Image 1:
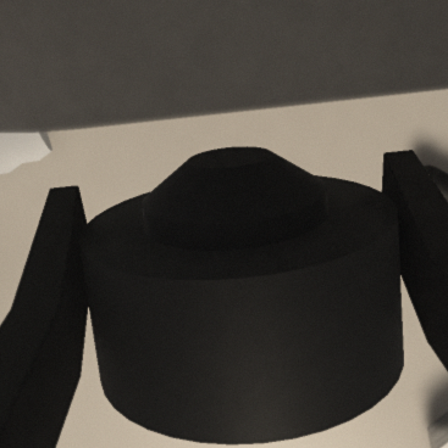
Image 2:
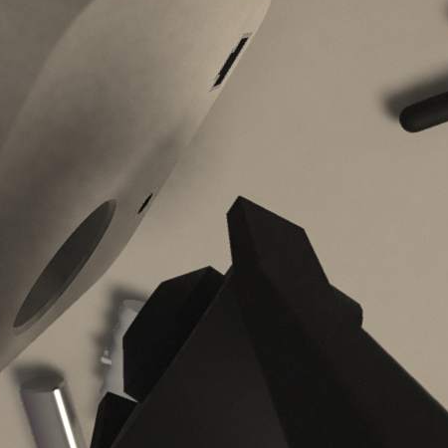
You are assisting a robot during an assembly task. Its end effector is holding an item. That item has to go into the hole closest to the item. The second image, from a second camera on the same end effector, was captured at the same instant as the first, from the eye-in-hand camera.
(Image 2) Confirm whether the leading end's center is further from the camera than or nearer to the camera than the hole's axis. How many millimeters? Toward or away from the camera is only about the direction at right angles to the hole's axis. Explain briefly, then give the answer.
Image 2: leading end at (142, 309), hole at (67, 266)
Image 1: leading end at (229, 156), hole at (219, 51)
Let g be the gap along the axis, d the offset away from image 2's camera, and s the offset downward in image 2
s ≈ -1.2 mm
In image 2 it looks 15.8 mm out along the axis: 0.98 g + 0.18 d = 15.8
In image 1 it looks -0.1 mm across the axis (right is positive): -0.58 d - 0.81 s = -0.1
Solving: g = 15.8 mm, d = 1.8 mm
Answer: 1.8 mm further
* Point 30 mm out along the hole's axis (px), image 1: (239, 252)
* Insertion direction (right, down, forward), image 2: [-0.83, -0.56, 0.01]
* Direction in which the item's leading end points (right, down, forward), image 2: [-0.83, -0.56, 0.01]
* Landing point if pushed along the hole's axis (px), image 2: (72, 261)
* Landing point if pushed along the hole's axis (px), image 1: (218, 50)
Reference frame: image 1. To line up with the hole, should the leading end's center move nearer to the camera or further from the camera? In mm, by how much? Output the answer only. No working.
2.2 mm nearer
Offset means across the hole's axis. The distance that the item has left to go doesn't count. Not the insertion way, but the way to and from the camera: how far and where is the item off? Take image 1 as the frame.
2.2 mm too far from the camera
